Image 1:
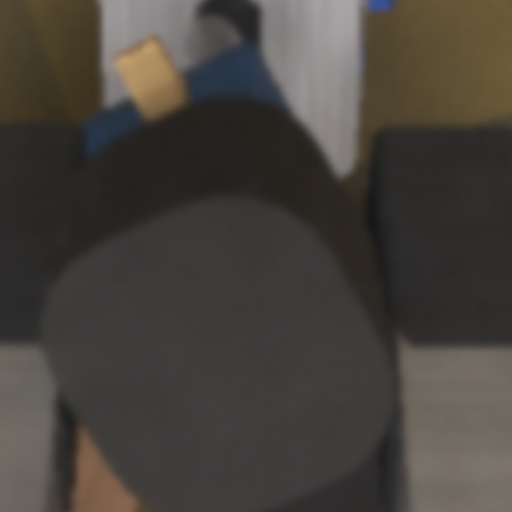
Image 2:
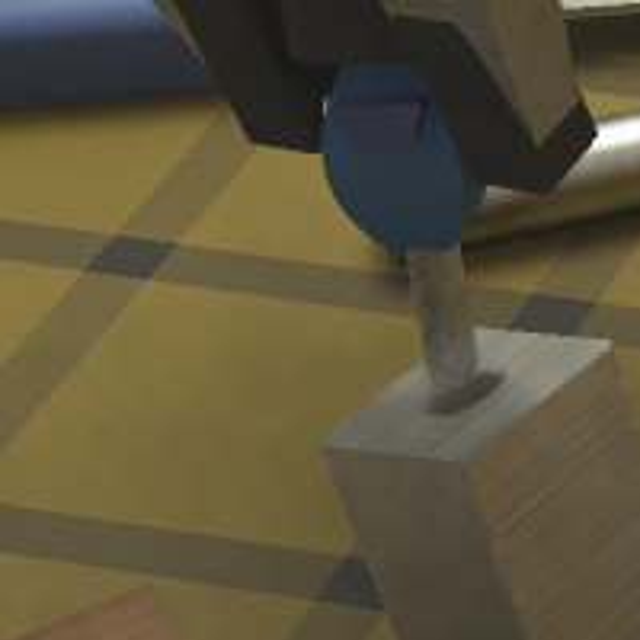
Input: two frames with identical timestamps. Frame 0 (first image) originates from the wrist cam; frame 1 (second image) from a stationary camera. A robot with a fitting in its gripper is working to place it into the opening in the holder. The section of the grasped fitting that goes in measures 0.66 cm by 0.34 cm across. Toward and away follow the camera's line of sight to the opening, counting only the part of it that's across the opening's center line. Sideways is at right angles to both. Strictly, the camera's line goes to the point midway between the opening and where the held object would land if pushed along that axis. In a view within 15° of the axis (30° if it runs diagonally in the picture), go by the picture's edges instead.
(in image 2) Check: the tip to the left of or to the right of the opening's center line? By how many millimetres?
0 mm
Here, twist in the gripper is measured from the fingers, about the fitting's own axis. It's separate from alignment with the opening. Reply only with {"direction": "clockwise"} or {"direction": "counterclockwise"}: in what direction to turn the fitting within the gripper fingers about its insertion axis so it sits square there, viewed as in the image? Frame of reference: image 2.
{"direction": "clockwise"}
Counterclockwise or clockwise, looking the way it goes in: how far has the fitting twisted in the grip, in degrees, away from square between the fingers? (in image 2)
counterclockwise, 28 degrees
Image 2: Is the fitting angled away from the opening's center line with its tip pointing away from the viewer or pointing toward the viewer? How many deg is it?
1° toward
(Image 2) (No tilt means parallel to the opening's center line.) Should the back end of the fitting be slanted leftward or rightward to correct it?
It should be slanted leftward.
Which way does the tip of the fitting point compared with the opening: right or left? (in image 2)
Left
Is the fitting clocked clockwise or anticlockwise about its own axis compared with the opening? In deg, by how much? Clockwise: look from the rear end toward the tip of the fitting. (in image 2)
28° anticlockwise
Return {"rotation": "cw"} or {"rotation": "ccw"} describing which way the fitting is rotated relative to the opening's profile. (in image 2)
{"rotation": "ccw"}
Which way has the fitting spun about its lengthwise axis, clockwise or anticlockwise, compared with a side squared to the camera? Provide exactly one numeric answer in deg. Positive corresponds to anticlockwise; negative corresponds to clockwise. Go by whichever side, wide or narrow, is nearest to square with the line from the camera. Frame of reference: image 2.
-18
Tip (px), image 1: (223, 58)
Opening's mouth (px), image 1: (229, 42)
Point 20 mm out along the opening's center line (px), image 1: (198, 198)
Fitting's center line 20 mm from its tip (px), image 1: (221, 176)
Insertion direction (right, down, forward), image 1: [0.10, -0.55, 0.83]
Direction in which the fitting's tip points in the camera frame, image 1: [0.01, -0.43, 0.90]
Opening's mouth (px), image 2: (466, 392)
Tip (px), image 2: (455, 373)
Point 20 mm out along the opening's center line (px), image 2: (387, 180)
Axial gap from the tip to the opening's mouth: 2 mm
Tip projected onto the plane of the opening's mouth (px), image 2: (462, 393)
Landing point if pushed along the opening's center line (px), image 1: (225, 45)
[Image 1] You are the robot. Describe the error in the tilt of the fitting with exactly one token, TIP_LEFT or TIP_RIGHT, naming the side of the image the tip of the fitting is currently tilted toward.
TIP_LEFT
